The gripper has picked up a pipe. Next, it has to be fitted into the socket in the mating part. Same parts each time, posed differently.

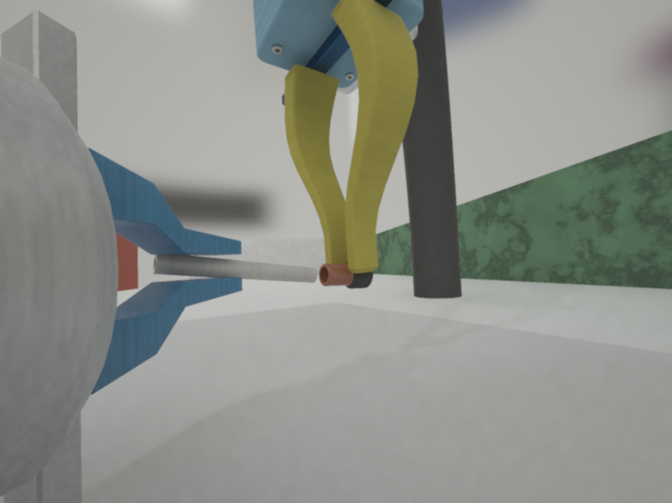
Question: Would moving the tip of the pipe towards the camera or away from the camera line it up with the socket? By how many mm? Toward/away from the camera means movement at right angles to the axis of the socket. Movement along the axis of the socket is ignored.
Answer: Away, 4 mm

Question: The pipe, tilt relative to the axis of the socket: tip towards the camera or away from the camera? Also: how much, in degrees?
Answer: Away, 5°
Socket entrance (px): (324, 274)
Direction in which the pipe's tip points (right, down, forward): [0.78, 0.10, 0.62]

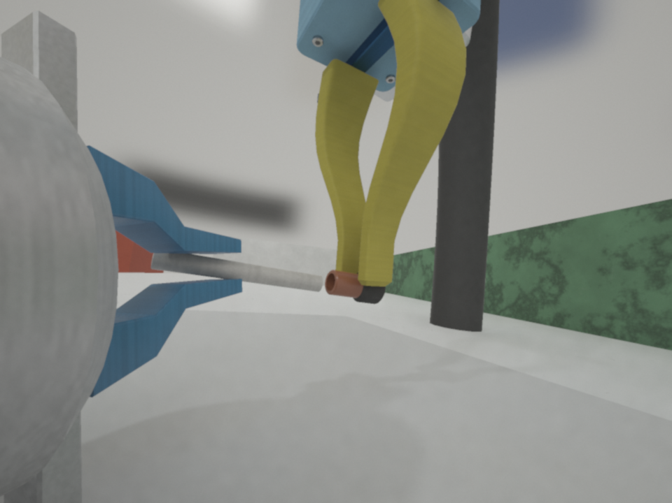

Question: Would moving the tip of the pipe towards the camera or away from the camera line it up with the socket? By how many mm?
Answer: 0 mm

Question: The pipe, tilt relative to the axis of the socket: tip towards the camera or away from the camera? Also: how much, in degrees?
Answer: Towards, 2°
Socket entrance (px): (330, 282)
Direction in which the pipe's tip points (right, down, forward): [0.87, 0.18, 0.45]

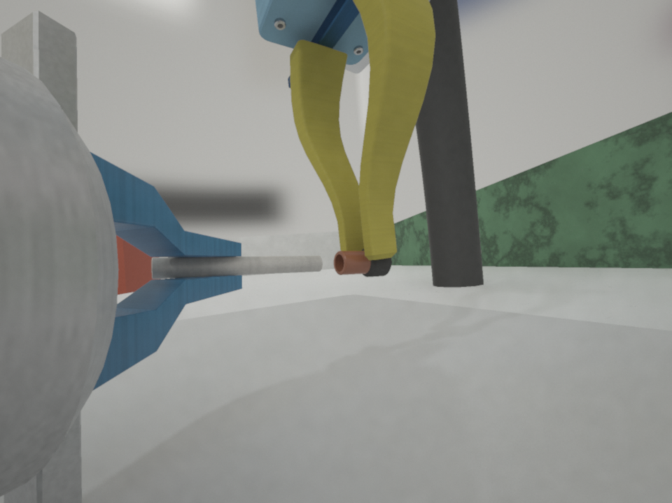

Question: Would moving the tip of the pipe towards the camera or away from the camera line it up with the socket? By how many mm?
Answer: 0 mm

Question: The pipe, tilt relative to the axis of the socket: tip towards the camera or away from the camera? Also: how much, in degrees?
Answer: 0°
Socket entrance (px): (339, 263)
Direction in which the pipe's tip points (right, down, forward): [0.86, -0.01, 0.51]

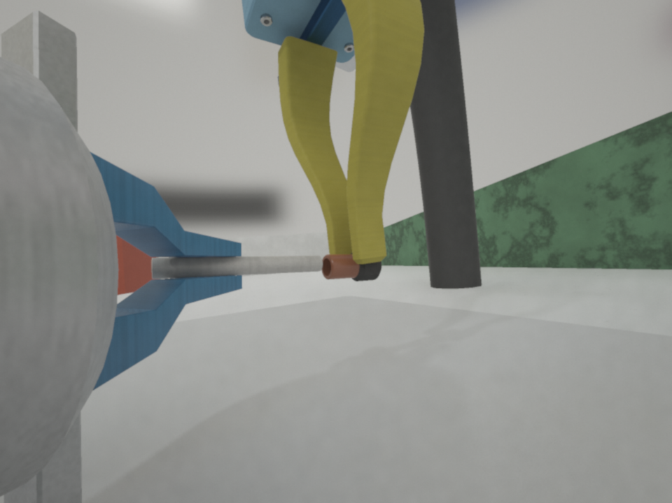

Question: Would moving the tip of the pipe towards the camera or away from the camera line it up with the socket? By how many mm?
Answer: Towards, 1 mm

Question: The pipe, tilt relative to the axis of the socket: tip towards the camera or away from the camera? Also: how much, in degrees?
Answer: 0°
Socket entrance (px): (326, 267)
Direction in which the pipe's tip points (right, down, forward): [0.86, -0.02, 0.51]
